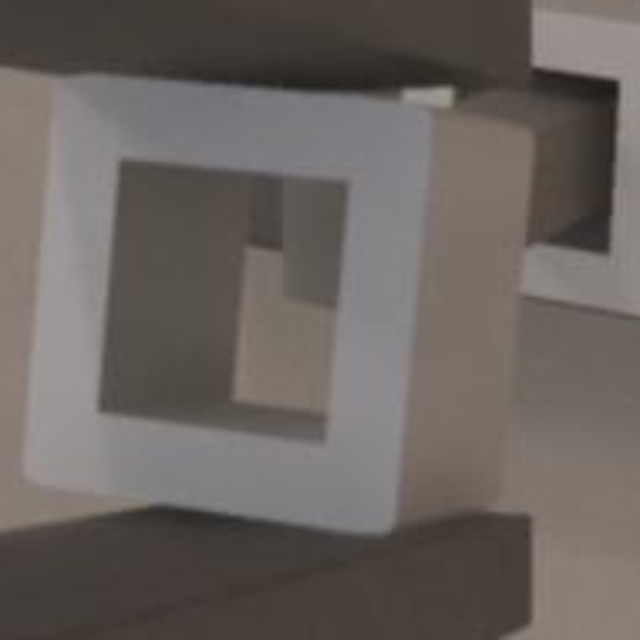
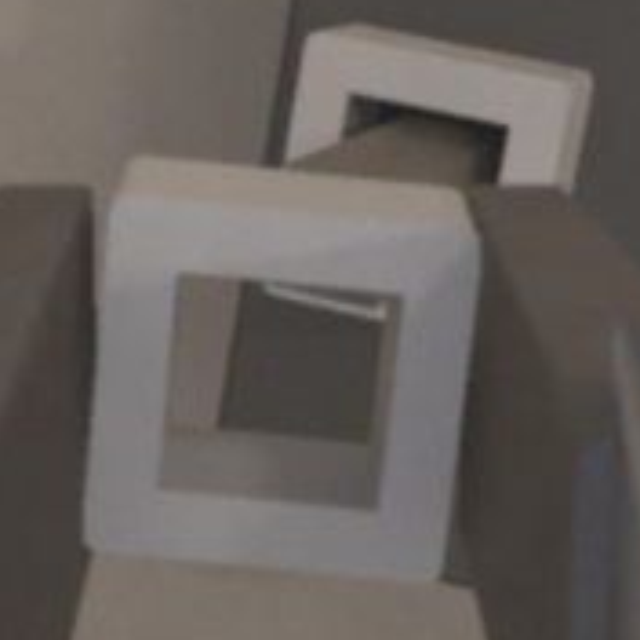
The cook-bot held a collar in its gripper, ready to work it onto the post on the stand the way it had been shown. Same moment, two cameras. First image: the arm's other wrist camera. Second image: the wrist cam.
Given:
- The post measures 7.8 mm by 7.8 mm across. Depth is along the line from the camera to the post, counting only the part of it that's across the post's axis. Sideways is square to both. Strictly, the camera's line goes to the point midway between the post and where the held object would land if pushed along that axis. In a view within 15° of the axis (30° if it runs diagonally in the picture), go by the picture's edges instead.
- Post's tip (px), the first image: [341, 247]
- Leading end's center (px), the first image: [345, 299]
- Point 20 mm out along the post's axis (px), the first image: [136, 345]
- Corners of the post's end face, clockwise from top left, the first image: [283, 171], [402, 193], [399, 322], [282, 299]
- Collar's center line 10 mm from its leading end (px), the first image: [250, 299]
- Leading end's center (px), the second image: [279, 336]
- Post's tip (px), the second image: [326, 237]
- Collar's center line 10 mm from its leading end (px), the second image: [279, 379]
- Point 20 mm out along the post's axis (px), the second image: [237, 287]
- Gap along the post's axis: 8.2 mm
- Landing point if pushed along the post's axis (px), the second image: [313, 313]
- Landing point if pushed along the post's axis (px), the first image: [417, 261]
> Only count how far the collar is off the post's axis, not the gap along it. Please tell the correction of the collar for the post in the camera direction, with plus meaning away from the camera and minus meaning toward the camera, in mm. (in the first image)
+4.2 mm
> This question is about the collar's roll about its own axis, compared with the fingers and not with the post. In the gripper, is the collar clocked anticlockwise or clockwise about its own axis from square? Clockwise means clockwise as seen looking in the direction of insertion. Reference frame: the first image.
Clockwise
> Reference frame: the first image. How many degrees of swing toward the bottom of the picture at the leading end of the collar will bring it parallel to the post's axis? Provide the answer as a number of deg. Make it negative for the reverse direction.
-13
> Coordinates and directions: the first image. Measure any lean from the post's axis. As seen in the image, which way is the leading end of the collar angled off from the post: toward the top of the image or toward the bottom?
bottom
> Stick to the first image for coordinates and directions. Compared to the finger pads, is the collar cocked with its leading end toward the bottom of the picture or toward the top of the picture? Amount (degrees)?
0°
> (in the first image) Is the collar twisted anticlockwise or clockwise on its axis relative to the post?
Anticlockwise
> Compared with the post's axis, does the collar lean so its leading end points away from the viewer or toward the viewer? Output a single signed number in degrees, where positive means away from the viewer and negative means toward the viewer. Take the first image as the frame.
10
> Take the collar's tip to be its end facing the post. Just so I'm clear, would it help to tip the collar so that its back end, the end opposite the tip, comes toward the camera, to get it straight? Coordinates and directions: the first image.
No
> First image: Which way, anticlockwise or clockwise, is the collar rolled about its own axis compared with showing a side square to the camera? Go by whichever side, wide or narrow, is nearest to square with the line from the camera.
Clockwise
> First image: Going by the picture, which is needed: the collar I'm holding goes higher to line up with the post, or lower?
higher
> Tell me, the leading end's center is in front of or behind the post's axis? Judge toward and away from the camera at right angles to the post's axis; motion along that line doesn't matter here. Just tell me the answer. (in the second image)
Behind
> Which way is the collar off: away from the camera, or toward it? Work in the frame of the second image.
away
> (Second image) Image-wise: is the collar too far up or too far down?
Too far down
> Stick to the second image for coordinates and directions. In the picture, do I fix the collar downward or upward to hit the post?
Fix it upward in the picture.
